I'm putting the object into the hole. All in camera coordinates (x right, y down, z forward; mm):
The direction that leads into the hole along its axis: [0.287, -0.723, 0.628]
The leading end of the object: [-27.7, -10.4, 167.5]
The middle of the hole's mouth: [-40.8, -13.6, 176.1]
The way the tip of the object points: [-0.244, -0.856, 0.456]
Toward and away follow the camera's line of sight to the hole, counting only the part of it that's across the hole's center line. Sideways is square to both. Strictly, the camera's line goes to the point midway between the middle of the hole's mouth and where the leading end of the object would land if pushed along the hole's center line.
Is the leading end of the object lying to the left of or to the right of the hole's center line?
right

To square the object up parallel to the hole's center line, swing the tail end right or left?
left

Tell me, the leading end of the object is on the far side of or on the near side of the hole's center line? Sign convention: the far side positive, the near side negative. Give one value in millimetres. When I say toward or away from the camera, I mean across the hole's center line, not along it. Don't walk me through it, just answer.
-11.0
